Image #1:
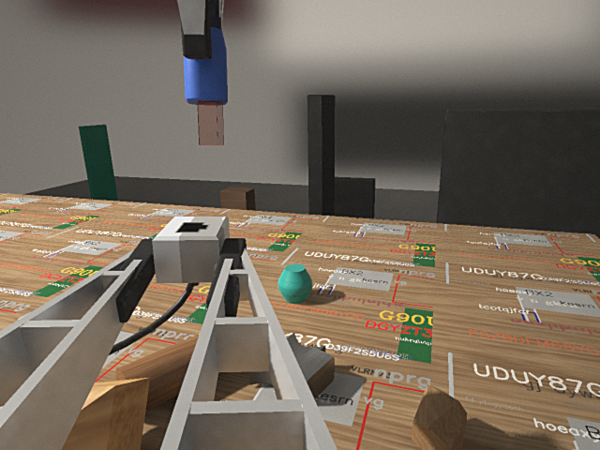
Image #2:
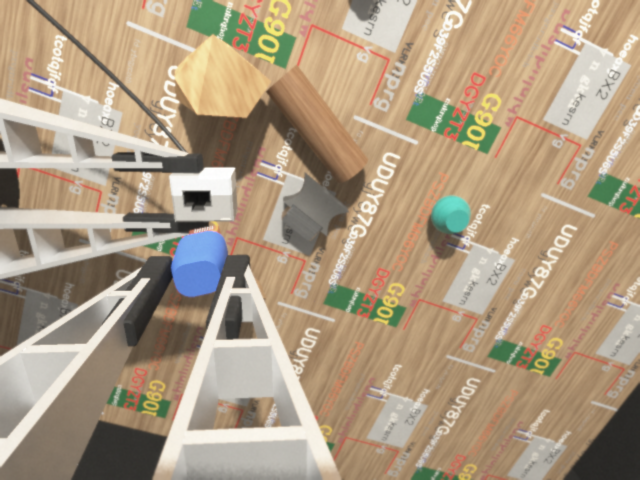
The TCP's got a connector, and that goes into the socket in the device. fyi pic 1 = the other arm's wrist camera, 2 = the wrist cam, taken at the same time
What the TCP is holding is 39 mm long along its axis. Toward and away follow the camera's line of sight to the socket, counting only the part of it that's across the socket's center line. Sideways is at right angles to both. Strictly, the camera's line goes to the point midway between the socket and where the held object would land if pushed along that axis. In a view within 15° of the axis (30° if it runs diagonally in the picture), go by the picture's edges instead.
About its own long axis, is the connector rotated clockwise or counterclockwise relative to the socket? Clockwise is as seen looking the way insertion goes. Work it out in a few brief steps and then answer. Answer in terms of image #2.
Across its tip, its midline runs from (192, 237) to (220, 231)
Matched to the socket, that would run from (191, 235) to (220, 234)
So it's rolled about 10° counterclockwise
Answer: Counterclockwise

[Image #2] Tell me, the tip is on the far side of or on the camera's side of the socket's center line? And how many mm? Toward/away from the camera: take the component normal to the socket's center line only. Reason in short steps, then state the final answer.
Image #2: tip at (206, 234), socket at (197, 198)
Image #1: tip at (208, 145), socket at (190, 227)
Let g be the gap along the axis, d the offset away from image #2's camera, and s the offset to the right in image #2
s ≈ 10.9 mm
In image #2 it looks 10.5 mm out along the axis: 0.36 g + 0.93 d - 0.07 s = 10.5
In image #1 it looks 29.4 mm out along the axis: 0.96 g - 0.2 d + 0.2 s = 29.4
Solving: g = 28.6 mm, d = 1.1 mm
Answer: 1.1 mm to the far side
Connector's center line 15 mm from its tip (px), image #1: (207, 102)
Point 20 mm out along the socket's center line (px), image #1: (186, 172)
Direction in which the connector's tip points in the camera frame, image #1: [-0.01, 0.98, 0.18]
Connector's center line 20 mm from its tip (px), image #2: (202, 255)
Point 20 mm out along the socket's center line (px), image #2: (187, 212)
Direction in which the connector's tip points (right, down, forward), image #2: [-0.16, -0.39, 0.91]
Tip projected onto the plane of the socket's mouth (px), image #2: (217, 211)
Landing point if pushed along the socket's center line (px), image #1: (212, 220)

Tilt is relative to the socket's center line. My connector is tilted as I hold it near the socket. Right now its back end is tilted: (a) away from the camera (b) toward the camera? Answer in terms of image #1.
a
